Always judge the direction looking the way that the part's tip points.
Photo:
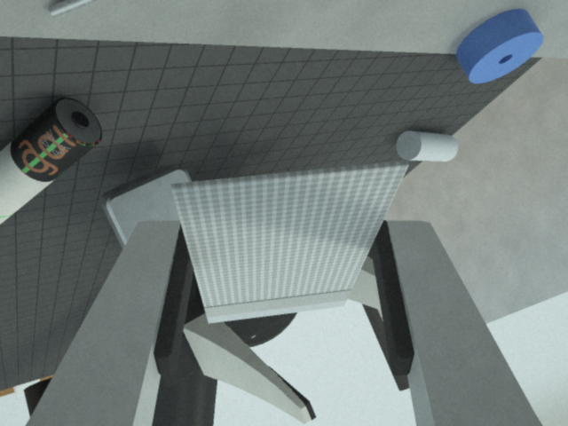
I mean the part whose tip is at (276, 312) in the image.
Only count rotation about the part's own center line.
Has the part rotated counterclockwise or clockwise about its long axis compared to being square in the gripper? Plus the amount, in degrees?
counterclockwise, 8°
